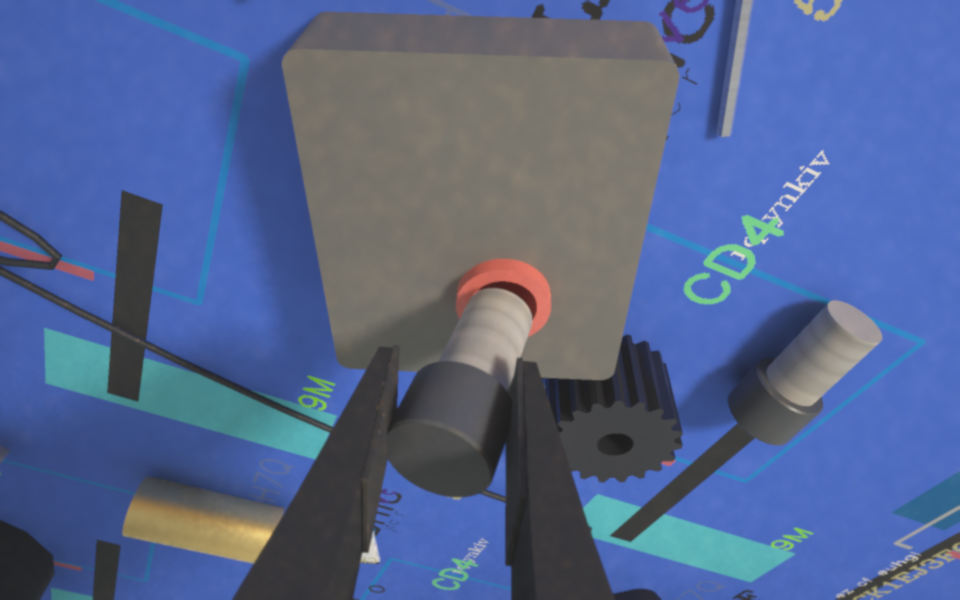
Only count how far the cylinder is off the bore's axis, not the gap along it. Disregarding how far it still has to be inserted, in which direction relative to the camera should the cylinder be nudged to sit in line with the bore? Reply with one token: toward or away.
away

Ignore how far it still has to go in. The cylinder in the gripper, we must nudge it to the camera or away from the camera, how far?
Away from the camera, 0.7 mm.

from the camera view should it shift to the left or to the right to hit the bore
to the right

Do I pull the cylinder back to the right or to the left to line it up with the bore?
right

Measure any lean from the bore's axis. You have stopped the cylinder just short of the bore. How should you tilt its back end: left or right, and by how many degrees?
Right, 14.3°

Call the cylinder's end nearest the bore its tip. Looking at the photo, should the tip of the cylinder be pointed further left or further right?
It should be pointed further left.

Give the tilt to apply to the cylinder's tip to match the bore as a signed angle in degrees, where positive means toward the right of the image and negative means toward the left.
-14.3°
